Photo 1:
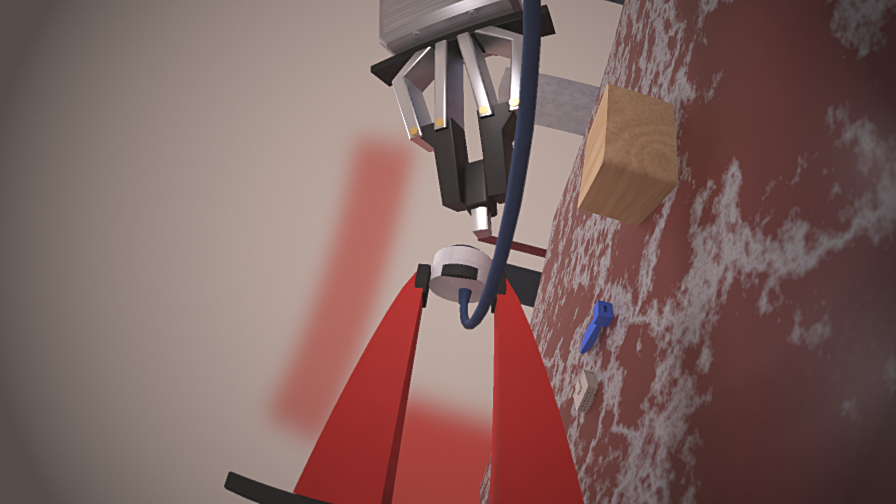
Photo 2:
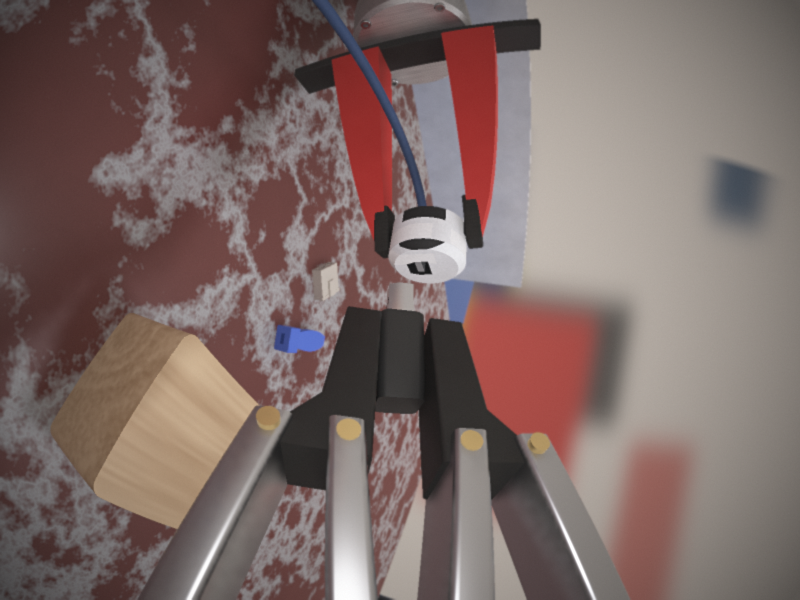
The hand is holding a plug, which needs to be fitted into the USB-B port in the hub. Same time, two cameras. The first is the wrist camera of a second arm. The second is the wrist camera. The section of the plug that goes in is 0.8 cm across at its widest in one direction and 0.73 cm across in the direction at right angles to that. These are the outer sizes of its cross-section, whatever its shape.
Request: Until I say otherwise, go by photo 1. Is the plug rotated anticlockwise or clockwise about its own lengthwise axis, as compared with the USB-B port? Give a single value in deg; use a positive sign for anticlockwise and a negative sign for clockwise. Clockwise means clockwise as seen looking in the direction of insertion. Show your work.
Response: Across its tip, its midline runs from (474, 235) to (490, 232)
Matched to the USB-B port, that would run from (474, 233) to (490, 233)
So it's rolled about 24° clockwise
Final answer: -24

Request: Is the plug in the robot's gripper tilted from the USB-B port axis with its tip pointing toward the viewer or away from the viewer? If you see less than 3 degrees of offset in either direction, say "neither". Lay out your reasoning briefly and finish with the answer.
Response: Tip at (482, 233)
30 mm back along its center line: (480, 181)
If it were straight, that would be at (487, 186)
The difference has a component of 4.6 px toward the viewer
At about 1.38 px/mm, that's 4.6 / 1.38 = 3.3 mm
Its tail end leans asin(3.3 / 30) = 6° that way, so its tip points away from the viewer
Final answer: away

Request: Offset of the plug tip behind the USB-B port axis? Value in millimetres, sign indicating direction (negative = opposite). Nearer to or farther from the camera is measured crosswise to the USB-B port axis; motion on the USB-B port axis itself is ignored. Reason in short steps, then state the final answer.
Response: Photo 1: tip at (482, 233), USB-B port at (469, 259)
Photo 2: tip at (399, 289), USB-B port at (419, 268)
Let g be the gap along the axis, d the offset away from photo 1's camera, and s the offset to the right in photo 1
s ≈ 4.1 mm
In photo 1 it looks 12.3 mm out along the axis: 0.85 g - 0.52 d + 0.01 s = 12.3
In photo 2 it looks 7.3 mm out along the axis: 0.85 g + 0.5 d + 0.15 s = 7.3
Solving: g = 11.1 mm, d = -5.5 mm
Final answer: -5.5

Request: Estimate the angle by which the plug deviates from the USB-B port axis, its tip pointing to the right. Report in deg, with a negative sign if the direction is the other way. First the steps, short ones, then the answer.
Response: Tip at (482, 233)
30 mm back along its center line: (480, 181)
If it were straight, that would be at (487, 186)
The difference has a component of 8.5 px to the left
At about 1.99 px/mm, that's 8.5 / 1.99 = 4.3 mm
Its tail end leans asin(4.3 / 30) = 8° that way, so its tip points to the right
Final answer: 8
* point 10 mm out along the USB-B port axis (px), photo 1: (472, 241)
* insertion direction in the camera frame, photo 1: [-0.15, 0.83, -0.53]
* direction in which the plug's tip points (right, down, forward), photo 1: [-0.01, 0.90, -0.44]
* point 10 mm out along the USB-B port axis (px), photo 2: (416, 294)
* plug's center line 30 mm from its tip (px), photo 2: (398, 378)
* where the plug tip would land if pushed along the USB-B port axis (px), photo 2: (403, 260)
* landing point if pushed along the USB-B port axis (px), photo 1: (479, 254)
